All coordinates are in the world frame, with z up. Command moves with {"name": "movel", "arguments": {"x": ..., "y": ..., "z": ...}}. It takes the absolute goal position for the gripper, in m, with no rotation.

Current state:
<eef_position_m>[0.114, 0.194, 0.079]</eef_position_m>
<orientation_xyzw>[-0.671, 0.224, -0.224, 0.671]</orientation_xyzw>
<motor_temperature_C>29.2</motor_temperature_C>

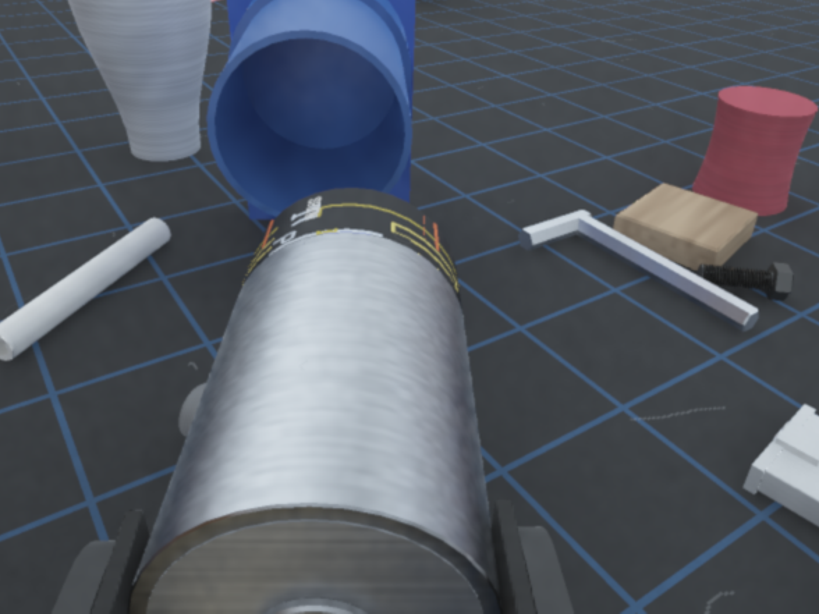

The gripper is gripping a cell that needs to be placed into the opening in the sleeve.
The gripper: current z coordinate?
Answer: 0.079

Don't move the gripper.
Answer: {"name": "movel", "arguments": {"x": 0.114, "y": 0.194, "z": 0.079}}

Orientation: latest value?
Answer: [-0.671, 0.224, -0.224, 0.671]
